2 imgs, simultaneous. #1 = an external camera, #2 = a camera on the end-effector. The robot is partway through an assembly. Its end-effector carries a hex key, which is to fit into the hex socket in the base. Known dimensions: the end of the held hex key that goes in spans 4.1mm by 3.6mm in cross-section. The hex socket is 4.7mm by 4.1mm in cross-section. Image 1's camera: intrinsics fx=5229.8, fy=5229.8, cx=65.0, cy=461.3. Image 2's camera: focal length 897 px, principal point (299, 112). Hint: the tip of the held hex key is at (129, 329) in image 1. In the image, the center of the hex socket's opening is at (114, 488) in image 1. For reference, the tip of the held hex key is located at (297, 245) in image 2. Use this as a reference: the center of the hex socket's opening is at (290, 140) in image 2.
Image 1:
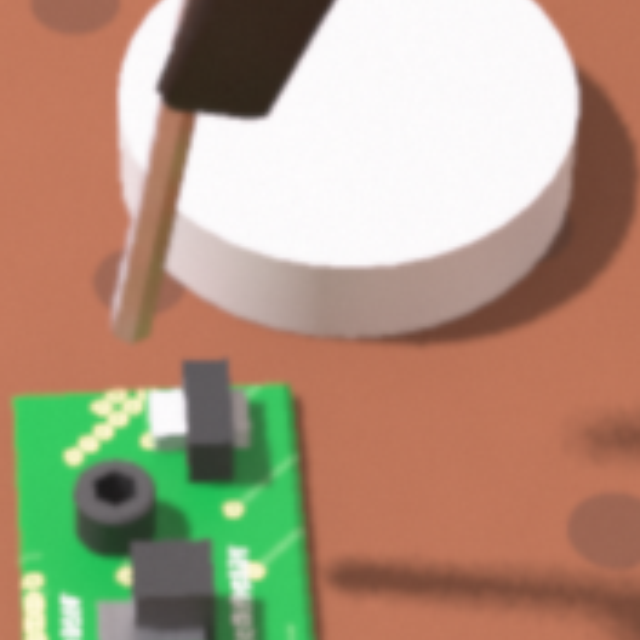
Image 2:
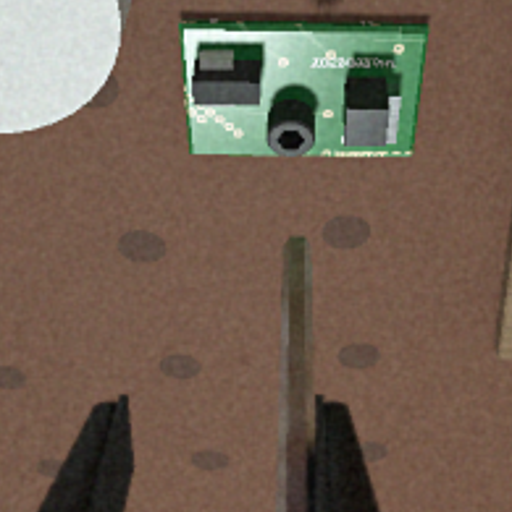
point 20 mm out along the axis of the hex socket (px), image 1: (111, 354)
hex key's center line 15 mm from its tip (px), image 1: (153, 222)
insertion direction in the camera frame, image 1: [0.02, 0.63, 0.77]
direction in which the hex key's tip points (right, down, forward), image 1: [-0.13, 0.63, 0.76]
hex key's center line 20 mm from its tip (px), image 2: (296, 347)
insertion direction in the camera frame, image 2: [0.00, -0.63, 0.77]
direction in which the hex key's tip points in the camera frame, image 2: [0.00, -0.51, 0.86]
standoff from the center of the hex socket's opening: 24.8 mm
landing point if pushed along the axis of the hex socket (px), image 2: (297, 132)
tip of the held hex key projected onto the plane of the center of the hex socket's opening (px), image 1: (133, 496)
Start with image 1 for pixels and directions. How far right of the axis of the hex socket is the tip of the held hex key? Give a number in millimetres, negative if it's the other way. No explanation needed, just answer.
+1.8
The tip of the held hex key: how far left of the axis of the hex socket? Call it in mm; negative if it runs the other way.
-1.8
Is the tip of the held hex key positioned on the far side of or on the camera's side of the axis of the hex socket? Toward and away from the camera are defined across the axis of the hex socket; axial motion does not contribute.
camera's side
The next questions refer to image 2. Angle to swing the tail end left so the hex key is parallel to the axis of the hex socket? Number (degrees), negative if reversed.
0
